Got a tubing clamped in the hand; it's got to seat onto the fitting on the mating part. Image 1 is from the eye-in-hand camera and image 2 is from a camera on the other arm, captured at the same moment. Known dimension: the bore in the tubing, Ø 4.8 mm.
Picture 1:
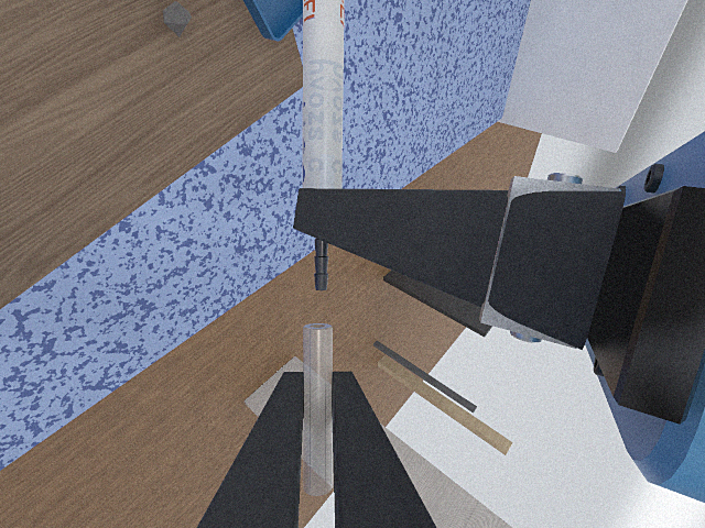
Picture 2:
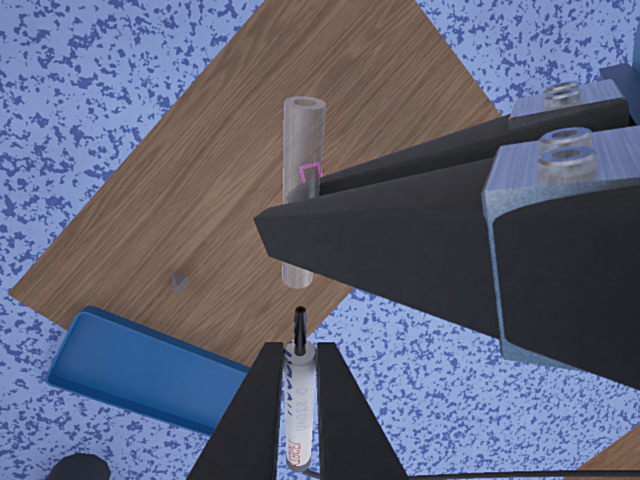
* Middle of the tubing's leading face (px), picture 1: (317, 326)
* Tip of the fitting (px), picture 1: (321, 289)
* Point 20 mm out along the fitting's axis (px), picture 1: (320, 353)
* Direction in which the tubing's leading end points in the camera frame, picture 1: [0.00, -1.00, -0.04]
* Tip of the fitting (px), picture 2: (300, 309)
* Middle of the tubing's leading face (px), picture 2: (297, 278)
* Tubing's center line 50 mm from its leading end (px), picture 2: (304, 110)
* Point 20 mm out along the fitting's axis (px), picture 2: (301, 261)
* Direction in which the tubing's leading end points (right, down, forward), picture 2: [-0.07, 0.79, 0.61]
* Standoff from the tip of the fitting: 12 mm
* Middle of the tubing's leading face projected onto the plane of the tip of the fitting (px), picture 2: (297, 305)
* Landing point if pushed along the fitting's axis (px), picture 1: (318, 288)
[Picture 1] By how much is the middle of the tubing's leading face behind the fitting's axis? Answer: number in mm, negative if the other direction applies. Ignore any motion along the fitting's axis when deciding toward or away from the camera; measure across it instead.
2
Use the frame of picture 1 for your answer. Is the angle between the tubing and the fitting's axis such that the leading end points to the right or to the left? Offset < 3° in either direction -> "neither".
neither
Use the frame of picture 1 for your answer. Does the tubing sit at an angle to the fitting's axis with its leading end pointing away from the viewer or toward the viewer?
Away
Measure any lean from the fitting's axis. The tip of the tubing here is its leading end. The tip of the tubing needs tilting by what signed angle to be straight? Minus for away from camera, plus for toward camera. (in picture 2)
+2°
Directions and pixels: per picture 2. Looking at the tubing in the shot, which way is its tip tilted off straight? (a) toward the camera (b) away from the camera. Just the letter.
b
